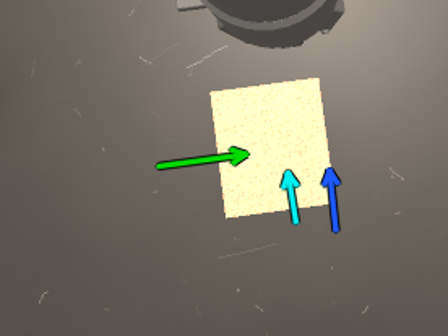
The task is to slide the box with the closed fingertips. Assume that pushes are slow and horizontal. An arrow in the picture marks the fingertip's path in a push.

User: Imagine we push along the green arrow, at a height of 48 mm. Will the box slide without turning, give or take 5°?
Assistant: Yes
